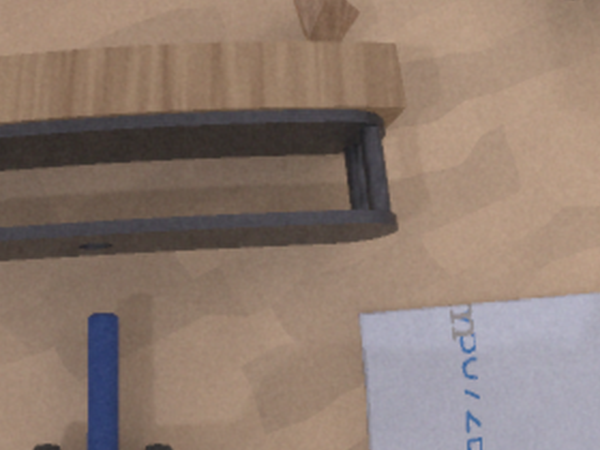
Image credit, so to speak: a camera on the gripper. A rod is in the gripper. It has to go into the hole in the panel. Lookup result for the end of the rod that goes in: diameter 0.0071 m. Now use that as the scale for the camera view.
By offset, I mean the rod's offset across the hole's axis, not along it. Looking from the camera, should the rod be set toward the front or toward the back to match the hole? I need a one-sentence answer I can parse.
It should be set toward the front.
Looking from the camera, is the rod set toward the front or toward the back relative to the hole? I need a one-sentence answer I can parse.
It is set toward the back.
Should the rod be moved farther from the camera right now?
No
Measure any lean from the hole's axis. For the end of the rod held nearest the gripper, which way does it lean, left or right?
left
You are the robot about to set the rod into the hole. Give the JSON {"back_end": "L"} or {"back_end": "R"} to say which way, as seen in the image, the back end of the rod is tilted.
{"back_end": "L"}
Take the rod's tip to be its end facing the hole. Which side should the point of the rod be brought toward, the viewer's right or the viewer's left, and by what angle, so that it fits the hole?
The viewer's left, 3°
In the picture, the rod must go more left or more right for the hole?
More left
